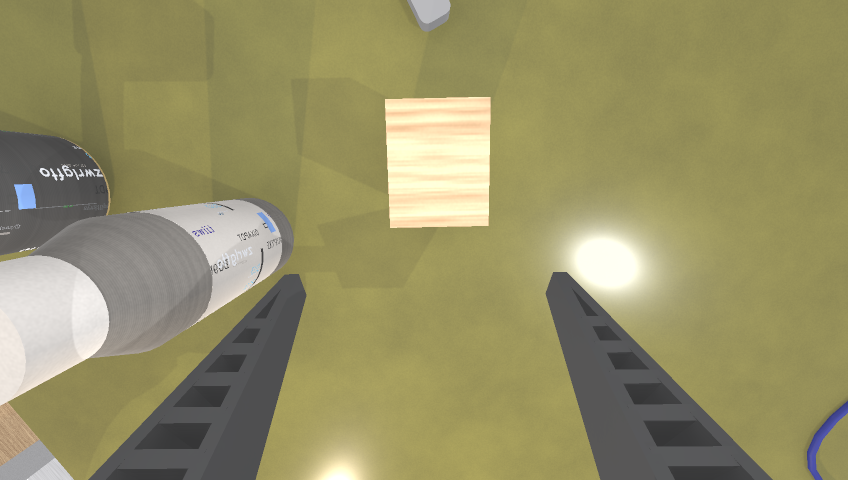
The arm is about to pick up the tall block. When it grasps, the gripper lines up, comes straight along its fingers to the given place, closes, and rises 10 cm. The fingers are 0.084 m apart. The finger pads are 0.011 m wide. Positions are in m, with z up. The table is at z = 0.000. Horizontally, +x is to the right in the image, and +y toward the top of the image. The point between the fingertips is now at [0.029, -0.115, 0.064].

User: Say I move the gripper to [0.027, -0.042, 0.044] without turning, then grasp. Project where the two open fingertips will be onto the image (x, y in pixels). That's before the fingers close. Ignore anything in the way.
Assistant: [304, 73] and [537, 70]

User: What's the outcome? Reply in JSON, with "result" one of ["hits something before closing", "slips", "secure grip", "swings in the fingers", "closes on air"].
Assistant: {"result": "secure grip"}
